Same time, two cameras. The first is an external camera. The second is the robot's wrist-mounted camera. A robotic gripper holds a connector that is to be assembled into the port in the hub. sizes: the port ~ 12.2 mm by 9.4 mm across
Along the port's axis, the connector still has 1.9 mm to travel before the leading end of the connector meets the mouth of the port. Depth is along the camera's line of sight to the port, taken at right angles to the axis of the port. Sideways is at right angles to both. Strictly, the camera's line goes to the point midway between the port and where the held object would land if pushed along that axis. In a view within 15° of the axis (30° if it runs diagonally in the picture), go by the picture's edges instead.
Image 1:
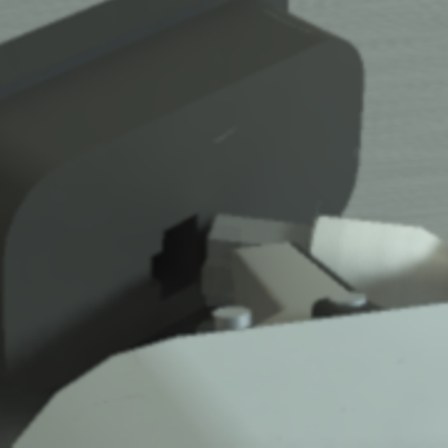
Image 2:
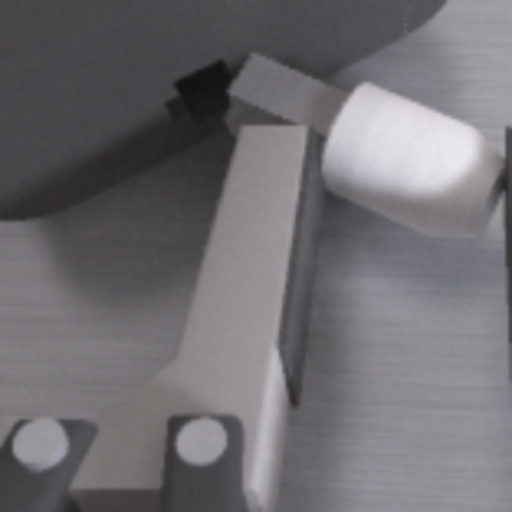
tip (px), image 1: [210, 259]
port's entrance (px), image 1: [179, 257]
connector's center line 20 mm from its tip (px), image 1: [344, 275]
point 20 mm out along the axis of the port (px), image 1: [277, 316]
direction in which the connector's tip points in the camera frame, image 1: [-0.99, -0.09, 0.13]
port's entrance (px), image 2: [208, 92]
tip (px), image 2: [247, 93]
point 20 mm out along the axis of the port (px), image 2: [275, 213]
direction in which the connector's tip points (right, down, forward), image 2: [-0.90, -0.39, 0.19]
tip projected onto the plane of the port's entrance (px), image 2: [241, 82]
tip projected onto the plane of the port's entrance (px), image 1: [201, 254]
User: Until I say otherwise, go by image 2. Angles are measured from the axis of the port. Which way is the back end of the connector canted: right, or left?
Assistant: It's canted right.
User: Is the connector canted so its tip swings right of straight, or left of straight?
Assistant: Left
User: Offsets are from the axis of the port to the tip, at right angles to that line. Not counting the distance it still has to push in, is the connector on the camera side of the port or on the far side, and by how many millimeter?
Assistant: On the far side, 1.7 mm.
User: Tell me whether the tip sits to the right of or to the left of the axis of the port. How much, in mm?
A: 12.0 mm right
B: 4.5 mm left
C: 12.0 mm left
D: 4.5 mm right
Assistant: D
